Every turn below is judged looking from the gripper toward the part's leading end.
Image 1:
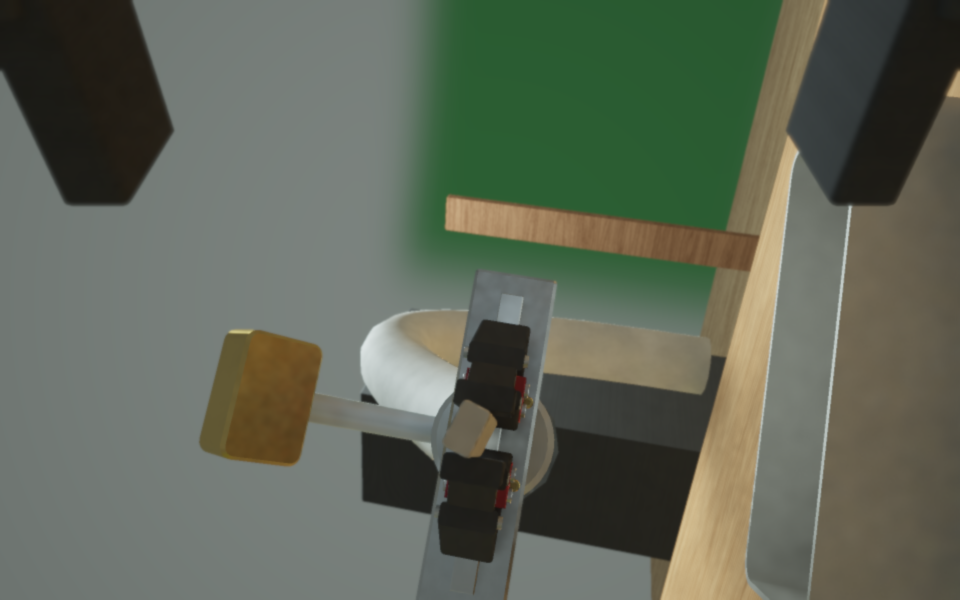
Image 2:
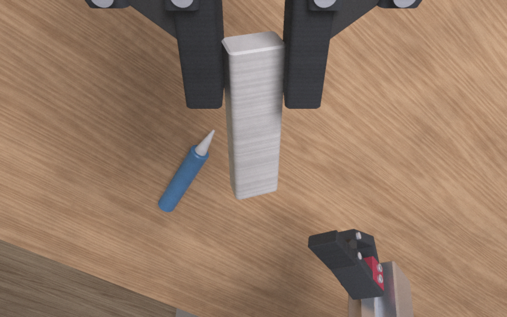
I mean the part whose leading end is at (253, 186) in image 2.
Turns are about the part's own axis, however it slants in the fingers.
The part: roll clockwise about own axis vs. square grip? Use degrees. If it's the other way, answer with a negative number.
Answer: -17.9
